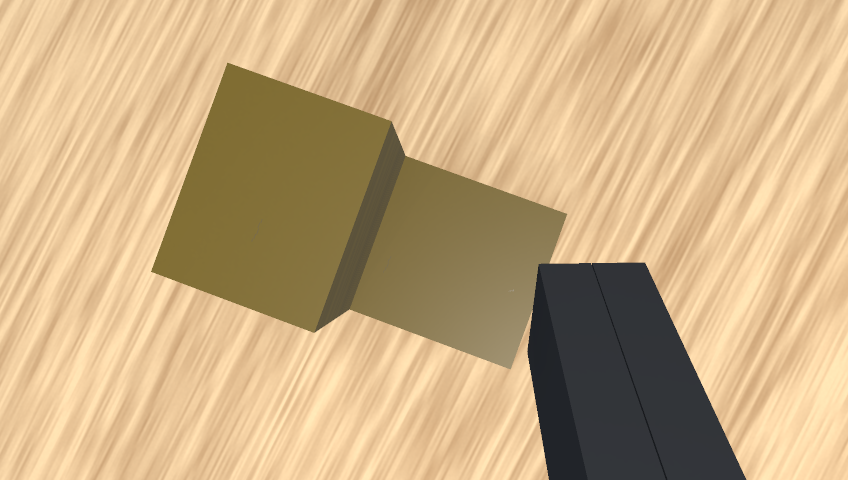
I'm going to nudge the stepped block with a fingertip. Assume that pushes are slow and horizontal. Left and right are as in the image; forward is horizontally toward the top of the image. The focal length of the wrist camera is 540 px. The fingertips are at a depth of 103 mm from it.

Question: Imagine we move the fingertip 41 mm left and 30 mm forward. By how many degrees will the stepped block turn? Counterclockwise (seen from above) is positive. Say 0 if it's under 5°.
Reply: 21

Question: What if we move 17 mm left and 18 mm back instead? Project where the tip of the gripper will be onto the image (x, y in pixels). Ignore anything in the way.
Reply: (488, 402)

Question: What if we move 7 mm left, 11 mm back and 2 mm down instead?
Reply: (541, 359)
